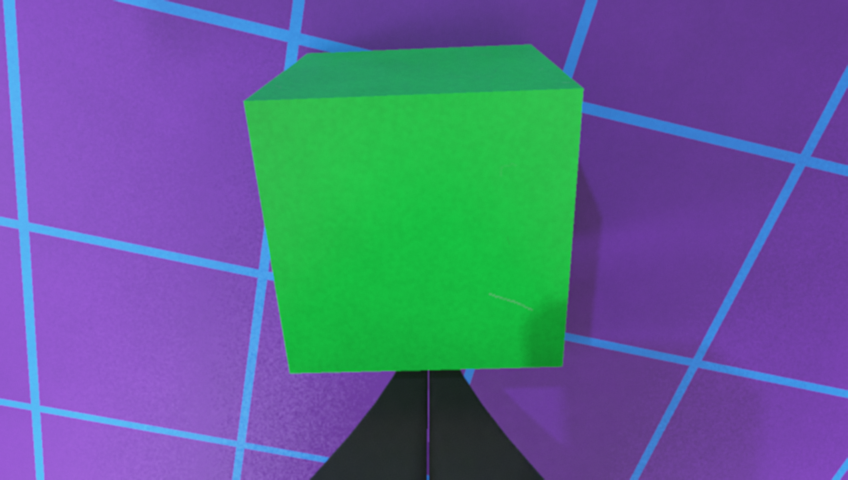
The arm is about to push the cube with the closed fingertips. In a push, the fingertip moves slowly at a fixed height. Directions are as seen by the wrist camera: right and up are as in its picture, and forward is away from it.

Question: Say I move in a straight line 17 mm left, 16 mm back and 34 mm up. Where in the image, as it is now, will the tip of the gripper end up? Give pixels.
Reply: (327, 178)

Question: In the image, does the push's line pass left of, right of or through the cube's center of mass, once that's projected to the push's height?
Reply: Left of it

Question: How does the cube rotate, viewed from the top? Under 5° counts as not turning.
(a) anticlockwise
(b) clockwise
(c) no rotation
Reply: b
